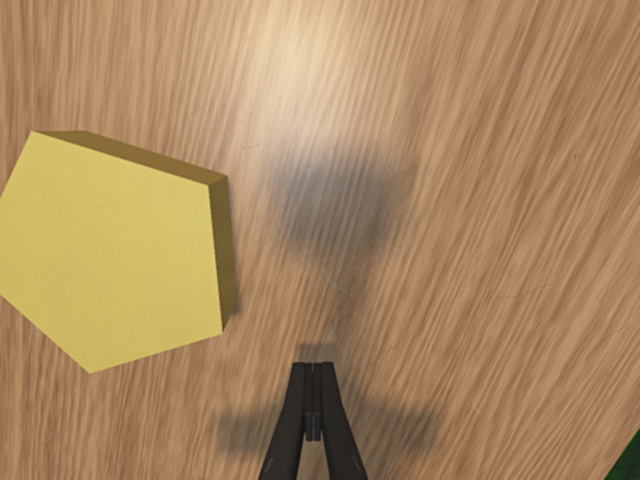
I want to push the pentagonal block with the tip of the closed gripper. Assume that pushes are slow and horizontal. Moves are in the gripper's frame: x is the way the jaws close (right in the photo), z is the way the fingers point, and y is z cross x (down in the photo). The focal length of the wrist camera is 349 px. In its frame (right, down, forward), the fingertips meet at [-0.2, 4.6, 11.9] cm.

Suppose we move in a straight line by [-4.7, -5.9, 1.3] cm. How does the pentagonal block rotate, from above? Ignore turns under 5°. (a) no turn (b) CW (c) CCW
c

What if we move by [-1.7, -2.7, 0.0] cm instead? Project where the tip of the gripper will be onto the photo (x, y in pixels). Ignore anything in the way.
[255, 315]

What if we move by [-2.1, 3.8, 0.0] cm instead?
[260, 440]

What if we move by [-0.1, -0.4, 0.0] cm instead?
[309, 368]

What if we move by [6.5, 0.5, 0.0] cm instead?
[499, 382]
